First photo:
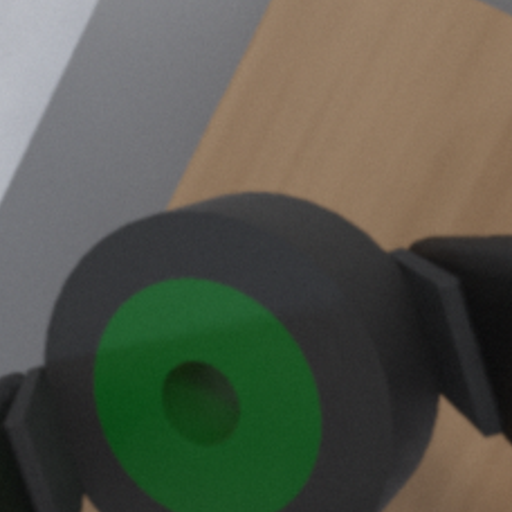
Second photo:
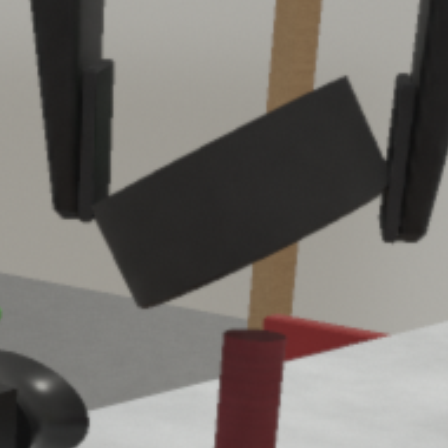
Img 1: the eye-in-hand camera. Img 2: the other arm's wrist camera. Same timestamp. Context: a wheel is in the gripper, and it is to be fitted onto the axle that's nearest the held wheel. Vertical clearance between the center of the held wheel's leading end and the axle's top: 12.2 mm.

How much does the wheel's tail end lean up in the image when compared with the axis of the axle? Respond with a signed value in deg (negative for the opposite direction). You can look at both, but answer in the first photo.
-8
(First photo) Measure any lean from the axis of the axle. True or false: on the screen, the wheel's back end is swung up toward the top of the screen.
False
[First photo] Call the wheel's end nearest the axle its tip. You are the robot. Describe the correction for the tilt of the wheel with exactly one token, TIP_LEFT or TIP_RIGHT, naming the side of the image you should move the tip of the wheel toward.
TIP_LEFT
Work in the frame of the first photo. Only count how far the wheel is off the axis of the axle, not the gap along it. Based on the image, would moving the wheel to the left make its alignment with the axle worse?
Yes
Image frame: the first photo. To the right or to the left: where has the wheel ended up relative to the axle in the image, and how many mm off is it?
To the left, 4 mm
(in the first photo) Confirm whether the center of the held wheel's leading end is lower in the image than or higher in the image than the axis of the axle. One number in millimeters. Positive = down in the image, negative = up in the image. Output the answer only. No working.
-11
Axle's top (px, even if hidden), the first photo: (284, 425)
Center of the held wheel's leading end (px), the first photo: (265, 362)
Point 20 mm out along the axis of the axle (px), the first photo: (301, 460)
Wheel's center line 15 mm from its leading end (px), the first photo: (213, 395)
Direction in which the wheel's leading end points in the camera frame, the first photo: [0.57, -0.18, 0.80]
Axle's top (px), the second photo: (254, 334)
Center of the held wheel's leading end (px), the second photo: (264, 247)
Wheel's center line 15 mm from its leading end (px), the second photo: (224, 163)
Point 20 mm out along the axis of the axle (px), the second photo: (266, 205)
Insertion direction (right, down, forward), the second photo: [-0.05, 0.95, 0.31]
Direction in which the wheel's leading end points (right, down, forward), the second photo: [0.45, 0.88, 0.16]
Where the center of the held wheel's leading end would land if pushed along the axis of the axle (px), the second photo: (257, 321)
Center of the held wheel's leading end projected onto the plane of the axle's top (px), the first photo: (258, 349)
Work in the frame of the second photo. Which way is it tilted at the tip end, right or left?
right
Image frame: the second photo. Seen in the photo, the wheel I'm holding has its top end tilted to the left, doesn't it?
Yes
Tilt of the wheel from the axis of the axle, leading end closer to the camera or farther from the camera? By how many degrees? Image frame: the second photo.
Closer, 3°
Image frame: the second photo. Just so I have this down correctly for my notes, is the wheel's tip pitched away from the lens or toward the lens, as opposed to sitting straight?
Toward
